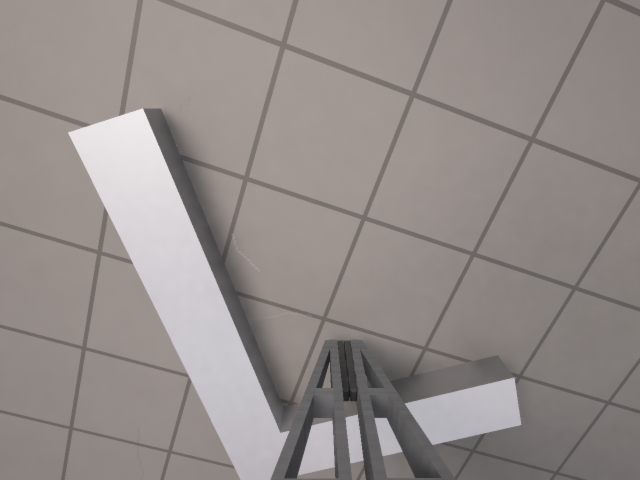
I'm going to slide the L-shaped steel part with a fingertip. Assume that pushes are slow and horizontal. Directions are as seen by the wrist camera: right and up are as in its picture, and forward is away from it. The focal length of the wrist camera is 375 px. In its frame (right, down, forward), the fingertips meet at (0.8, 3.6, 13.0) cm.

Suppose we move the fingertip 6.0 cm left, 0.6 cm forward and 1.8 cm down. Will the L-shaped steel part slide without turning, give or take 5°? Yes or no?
Yes

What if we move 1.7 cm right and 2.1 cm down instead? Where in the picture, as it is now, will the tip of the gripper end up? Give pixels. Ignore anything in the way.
(391, 407)
